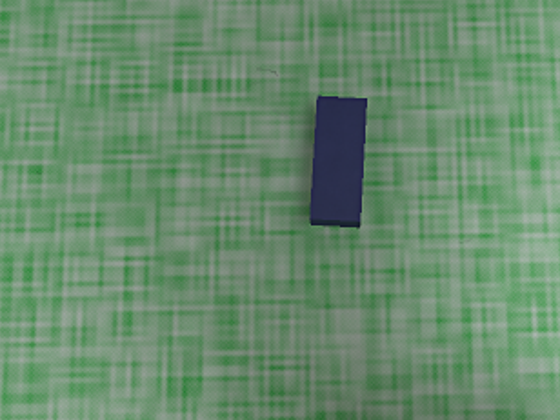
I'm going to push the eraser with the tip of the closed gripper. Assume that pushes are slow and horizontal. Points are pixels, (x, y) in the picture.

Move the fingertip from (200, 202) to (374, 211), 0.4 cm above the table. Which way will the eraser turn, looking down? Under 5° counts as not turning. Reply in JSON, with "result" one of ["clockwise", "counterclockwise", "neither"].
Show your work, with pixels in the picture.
In the picture, it goes mostly right.
The center of mass is at (338, 162).
The push's line passes below the center of mass.
Pushing right, below the center of mass, turns it counterclockwise.
Answer: {"result": "counterclockwise"}
